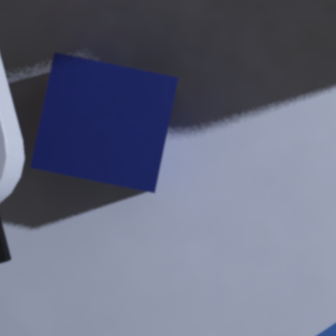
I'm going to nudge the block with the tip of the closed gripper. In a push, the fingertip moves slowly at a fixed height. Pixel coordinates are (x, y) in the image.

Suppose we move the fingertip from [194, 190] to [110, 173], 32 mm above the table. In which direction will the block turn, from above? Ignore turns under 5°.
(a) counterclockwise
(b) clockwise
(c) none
b
